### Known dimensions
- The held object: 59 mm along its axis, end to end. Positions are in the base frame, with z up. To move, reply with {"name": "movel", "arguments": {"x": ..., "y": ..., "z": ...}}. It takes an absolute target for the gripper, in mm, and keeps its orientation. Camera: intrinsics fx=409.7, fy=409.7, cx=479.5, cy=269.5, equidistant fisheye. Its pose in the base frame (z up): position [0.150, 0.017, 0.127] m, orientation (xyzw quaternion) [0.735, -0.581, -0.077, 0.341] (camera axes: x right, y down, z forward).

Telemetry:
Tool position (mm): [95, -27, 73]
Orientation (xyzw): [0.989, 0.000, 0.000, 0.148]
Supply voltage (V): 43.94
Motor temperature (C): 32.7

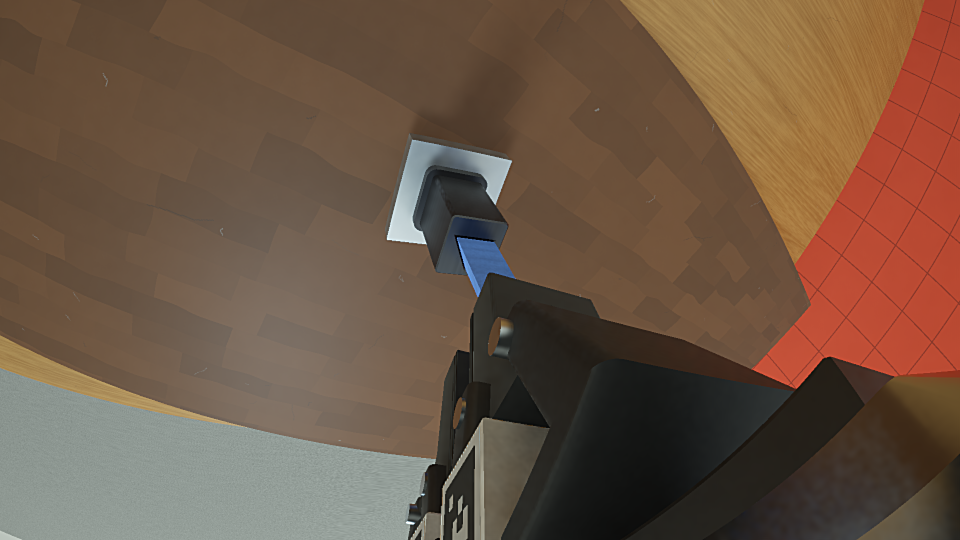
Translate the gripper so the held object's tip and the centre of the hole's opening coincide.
{"name": "movel", "arguments": {"x": 95, "y": -27, "z": 73}}
